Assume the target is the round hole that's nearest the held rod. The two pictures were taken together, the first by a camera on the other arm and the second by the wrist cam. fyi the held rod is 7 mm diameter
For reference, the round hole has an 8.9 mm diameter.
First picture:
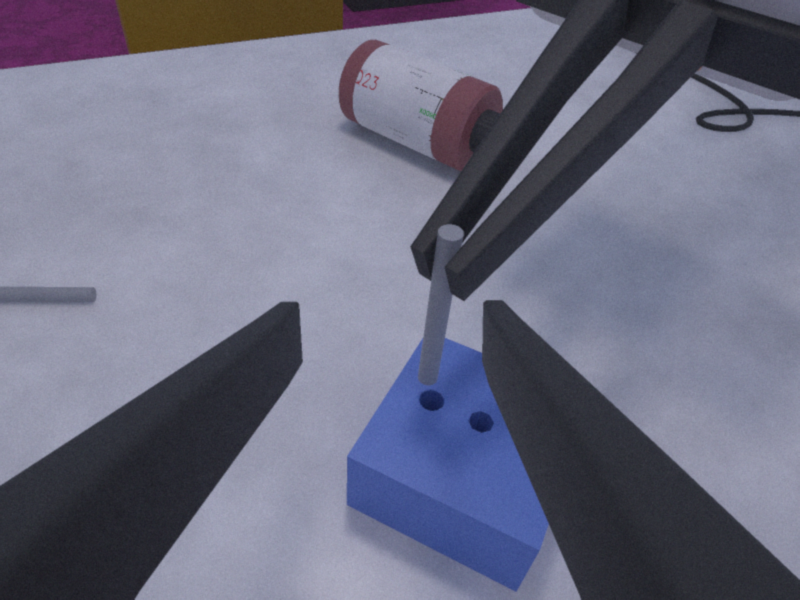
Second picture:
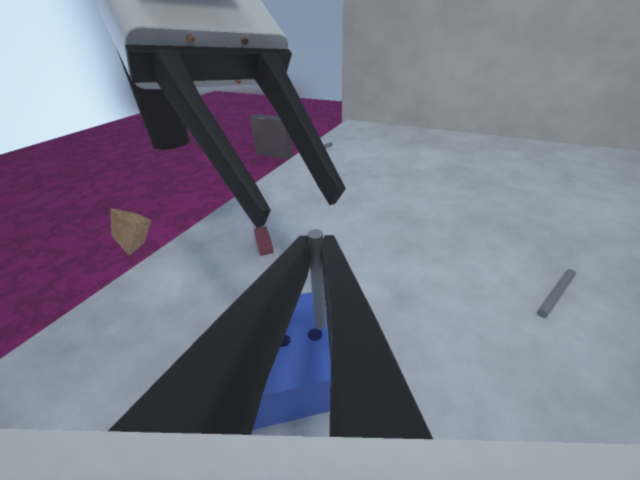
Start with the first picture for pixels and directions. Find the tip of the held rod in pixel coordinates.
[427, 377]

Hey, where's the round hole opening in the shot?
[431, 399]

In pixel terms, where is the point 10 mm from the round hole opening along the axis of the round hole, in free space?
[434, 382]

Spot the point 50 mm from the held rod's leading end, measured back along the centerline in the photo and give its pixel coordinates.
[444, 271]

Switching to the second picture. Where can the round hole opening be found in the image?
[315, 334]

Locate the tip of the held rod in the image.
[320, 324]

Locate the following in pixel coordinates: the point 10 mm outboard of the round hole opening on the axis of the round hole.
[314, 323]

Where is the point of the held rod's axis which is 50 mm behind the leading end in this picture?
[316, 257]

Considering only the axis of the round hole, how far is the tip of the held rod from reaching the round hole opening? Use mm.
9.6 mm

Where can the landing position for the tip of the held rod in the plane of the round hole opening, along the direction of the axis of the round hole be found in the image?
[320, 334]

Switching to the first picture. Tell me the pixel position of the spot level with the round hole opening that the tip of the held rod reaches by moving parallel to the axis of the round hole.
[425, 393]

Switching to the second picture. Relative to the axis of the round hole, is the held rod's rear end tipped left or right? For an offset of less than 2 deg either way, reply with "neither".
neither

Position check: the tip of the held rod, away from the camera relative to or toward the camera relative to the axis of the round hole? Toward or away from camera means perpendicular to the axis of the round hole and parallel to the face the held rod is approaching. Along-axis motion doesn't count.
Toward

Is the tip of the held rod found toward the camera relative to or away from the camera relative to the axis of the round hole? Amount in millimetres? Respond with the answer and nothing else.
Toward, 0.8 mm

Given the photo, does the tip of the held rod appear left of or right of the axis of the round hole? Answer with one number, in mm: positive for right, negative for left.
3.3

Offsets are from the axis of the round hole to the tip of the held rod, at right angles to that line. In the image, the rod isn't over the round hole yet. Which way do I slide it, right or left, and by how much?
Left, 3.3 mm

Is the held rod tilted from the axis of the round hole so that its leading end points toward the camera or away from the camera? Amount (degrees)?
0 deg

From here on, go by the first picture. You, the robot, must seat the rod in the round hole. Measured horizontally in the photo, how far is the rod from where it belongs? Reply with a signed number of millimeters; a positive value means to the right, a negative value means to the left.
-2.7 mm

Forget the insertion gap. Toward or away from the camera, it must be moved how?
Toward the camera

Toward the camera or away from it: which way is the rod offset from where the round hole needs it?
Away
